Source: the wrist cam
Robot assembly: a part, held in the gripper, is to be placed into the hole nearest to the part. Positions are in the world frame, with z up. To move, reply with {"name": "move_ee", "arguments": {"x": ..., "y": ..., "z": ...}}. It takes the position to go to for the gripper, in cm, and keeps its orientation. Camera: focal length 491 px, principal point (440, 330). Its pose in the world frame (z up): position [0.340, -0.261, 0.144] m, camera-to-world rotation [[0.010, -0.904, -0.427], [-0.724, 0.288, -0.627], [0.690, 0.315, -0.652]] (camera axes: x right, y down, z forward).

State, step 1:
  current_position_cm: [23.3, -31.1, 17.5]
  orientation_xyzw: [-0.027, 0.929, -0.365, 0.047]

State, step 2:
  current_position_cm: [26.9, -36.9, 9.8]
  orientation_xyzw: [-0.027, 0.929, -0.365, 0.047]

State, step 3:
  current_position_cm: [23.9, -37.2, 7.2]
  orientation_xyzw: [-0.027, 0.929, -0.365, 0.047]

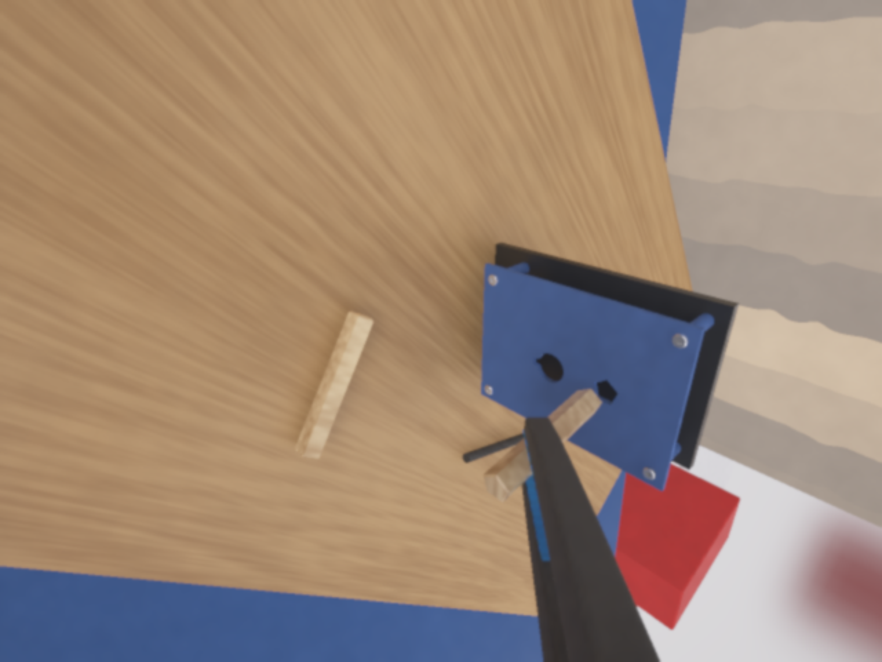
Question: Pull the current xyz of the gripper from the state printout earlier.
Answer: [23.9, -37.2, 7.2]
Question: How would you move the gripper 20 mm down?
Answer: {"name": "move_ee", "arguments": {"x": 23.9, "y": -37.2, "z": 5.2}}
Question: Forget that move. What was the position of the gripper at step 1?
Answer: [23.3, -31.1, 17.5]
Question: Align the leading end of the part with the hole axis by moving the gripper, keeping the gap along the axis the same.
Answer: {"name": "move_ee", "arguments": {"x": 23.8, "y": -37.2, "z": 7.3}}
